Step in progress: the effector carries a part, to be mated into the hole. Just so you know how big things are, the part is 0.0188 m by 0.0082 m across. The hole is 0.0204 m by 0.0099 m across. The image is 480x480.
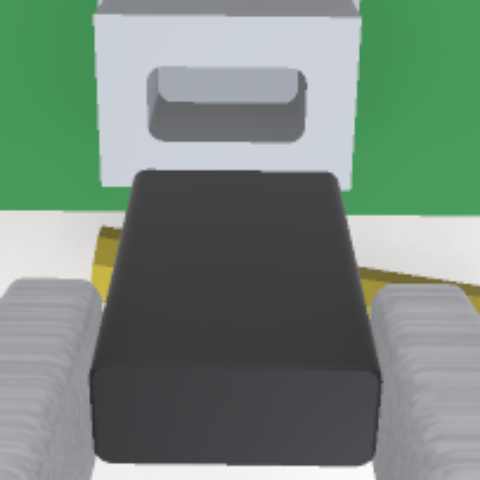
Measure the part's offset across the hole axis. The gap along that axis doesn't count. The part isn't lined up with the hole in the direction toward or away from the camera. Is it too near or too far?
Too near
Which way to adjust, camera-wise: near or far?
Far.
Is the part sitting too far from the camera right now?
No
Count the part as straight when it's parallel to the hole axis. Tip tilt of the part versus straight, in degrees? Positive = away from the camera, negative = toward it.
-3°
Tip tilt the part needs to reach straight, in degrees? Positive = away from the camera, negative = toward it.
+3°
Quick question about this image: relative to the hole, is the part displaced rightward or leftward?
It's displaced rightward.
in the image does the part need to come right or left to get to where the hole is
left
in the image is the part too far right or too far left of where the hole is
too far right
